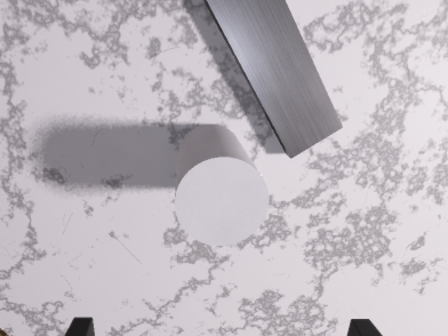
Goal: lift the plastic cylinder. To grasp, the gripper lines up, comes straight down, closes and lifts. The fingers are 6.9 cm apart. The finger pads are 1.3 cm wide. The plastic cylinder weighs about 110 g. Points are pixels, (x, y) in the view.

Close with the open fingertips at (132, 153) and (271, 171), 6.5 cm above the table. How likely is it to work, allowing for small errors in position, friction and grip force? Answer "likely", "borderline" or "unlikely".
borderline
